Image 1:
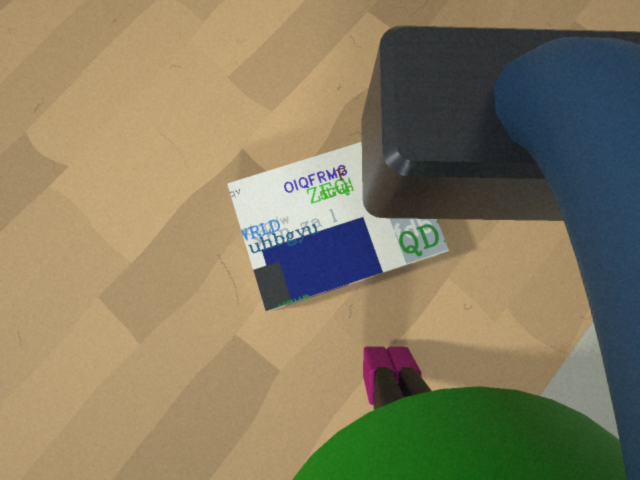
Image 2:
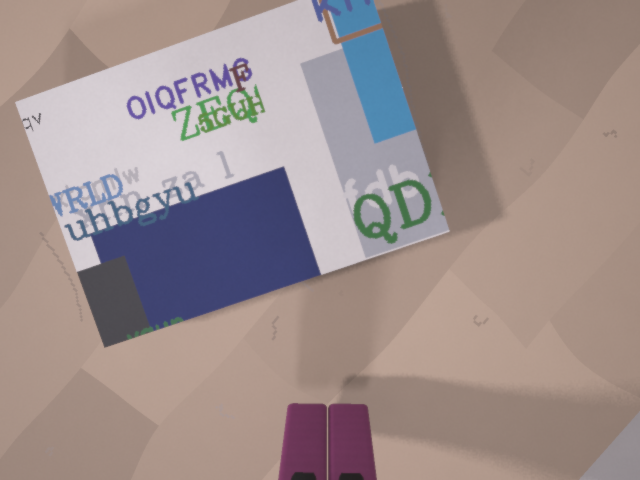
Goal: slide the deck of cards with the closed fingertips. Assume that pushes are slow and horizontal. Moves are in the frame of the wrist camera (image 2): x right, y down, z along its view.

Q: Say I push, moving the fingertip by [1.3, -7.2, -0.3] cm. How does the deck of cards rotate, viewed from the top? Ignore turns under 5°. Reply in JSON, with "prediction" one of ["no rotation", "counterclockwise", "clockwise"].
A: {"prediction": "counterclockwise"}

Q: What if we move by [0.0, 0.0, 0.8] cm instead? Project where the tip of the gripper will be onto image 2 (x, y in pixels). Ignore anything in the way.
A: [328, 413]

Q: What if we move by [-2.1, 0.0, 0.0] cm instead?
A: [243, 425]

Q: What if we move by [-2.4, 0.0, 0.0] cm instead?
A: [231, 425]
